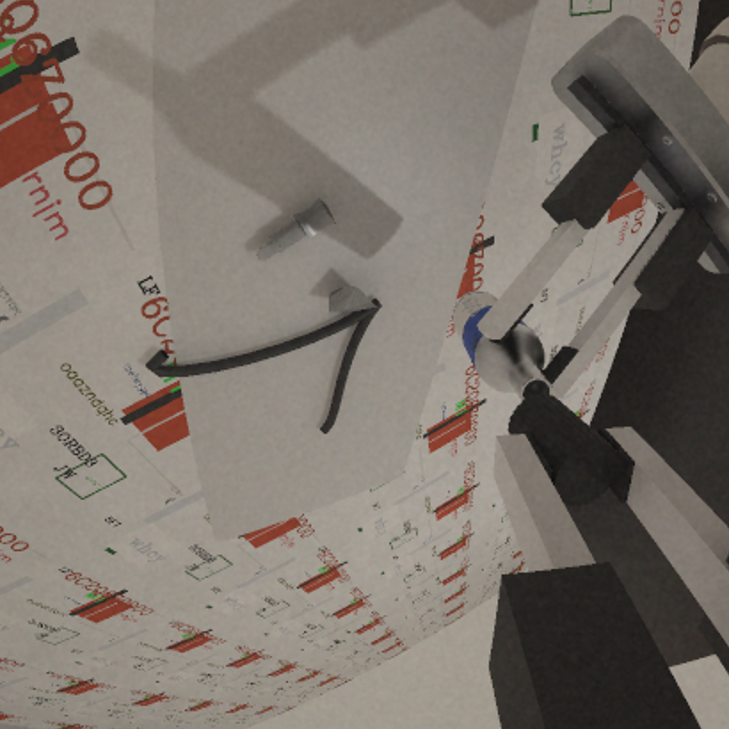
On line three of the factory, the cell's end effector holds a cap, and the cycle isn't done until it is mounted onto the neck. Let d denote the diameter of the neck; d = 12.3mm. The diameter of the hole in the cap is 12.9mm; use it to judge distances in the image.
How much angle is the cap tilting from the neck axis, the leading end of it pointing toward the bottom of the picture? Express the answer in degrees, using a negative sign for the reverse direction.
-2
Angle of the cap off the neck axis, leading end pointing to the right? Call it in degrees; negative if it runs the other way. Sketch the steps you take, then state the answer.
Leading end at (536, 422)
30 mm back along its center line: (585, 473)
If it were straight, that would be at (568, 472)
The difference has a component of 18.5 px to the right
At about 3.72 px/mm, that's 18.5 / 3.72 = 5.0 mm
Its rear end leans asin(5.0 / 30) = 10° that way, so its leading end points to the left
So: -10
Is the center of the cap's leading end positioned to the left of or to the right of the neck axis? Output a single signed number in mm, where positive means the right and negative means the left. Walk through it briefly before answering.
Leading end at (536, 422), neck at (536, 393)
Gap along the axis ≈ 30.1 mm
Pushed straight on, it lands at (513, 387)
Its miss has a component of 23.2 px to the left
Scale that way ≈ 2.7 px/mm
Offset = 23.2 / 2.7 = 8.6 mm
So: -8.6
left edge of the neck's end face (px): (520, 393)
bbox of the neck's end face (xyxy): [520, 376, 552, 408]
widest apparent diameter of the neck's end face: 34 px
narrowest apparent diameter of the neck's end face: 30 px
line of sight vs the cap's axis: 37°
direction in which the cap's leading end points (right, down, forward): [-0.19, -0.28, 0.94]
